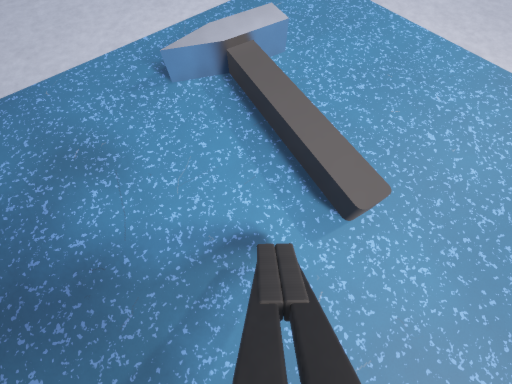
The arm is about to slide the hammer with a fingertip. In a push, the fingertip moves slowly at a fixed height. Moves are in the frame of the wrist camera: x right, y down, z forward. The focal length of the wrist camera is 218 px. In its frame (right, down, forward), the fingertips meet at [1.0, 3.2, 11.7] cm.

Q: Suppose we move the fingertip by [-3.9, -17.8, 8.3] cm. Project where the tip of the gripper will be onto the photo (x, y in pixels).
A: [224, 32]

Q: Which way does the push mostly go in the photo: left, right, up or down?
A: up

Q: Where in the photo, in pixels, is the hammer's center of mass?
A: [241, 48]

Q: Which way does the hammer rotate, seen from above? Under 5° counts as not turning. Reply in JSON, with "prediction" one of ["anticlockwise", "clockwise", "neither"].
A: {"prediction": "clockwise"}

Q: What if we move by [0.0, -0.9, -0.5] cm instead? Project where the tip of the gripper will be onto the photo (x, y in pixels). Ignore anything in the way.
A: [275, 236]
